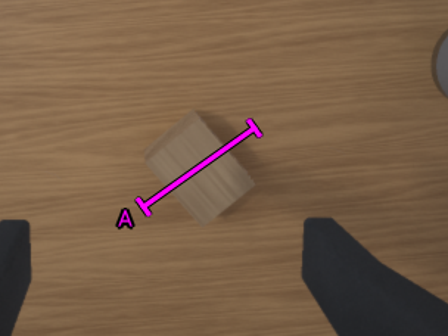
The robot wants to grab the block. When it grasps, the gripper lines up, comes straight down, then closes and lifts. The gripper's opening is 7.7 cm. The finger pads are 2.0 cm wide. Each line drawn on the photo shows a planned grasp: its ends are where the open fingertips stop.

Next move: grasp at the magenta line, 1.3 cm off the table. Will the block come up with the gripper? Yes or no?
Yes
